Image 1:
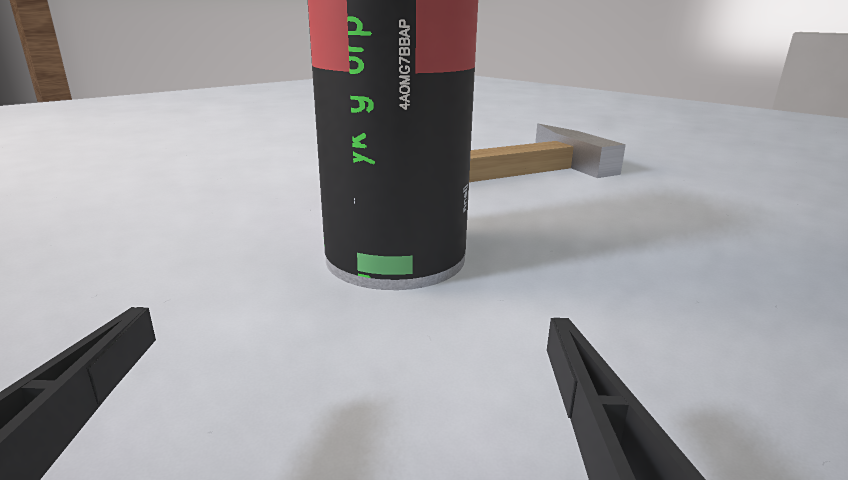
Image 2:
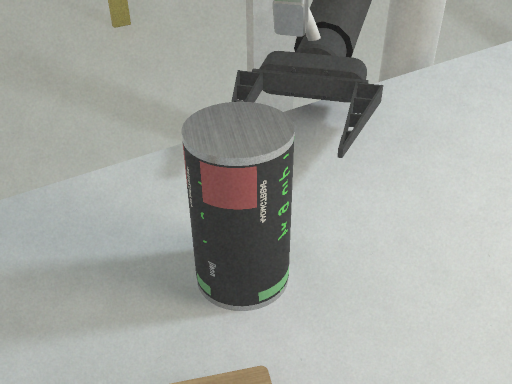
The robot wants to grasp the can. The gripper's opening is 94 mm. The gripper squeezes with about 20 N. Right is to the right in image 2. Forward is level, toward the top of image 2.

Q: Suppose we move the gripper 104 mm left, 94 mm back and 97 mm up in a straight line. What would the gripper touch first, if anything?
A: The can
